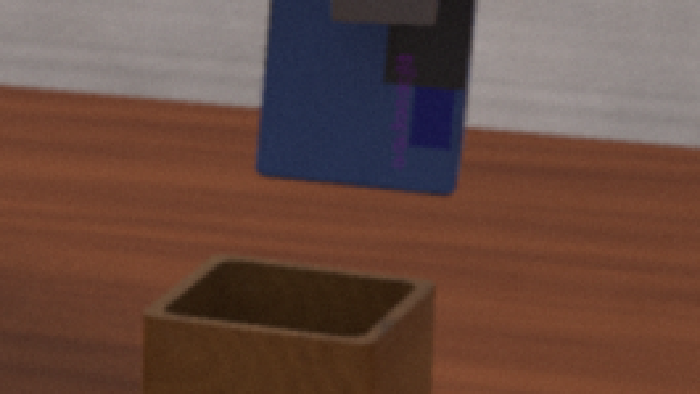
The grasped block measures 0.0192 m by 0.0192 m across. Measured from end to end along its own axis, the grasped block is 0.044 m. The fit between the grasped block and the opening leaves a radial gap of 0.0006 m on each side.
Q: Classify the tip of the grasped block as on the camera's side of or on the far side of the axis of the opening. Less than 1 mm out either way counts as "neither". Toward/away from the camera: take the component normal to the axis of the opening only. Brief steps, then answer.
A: Bottom at (359, 164), opening at (291, 297)
Gap along the axis ≈ 14.4 mm
Pushed straight in, it lands at (354, 306)
Its miss has a component of 5.5 px towards the camera
Scale that way ≈ 2.95 px/mm
Offset = 5.5 / 2.95 = 1.9 mm
Final answer: camera's side

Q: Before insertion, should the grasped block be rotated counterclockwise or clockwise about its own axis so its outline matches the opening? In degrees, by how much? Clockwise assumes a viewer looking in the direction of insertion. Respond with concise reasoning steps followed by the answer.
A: Across its bottom, its midline runs from (266, 154) to (453, 174)
Matched to the opening, that would run from (270, 149) to (450, 179)
So it's rolled about 13° counterclockwise
Final answer: clockwise, 13°

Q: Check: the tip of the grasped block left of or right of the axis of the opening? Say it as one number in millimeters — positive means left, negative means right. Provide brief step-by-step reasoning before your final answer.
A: Bottom at (359, 164), opening at (291, 297)
Gap along the axis ≈ 14.4 mm
Pushed straight in, it lands at (354, 306)
Its miss has a component of 64.1 px right
Scale that way ≈ 10.24 px/mm
Offset = 64.1 / 10.24 = 6.3 mm
Final answer: -6.3
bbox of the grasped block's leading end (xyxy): [259, 133, 457, 197]
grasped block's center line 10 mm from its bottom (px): (369, 64)
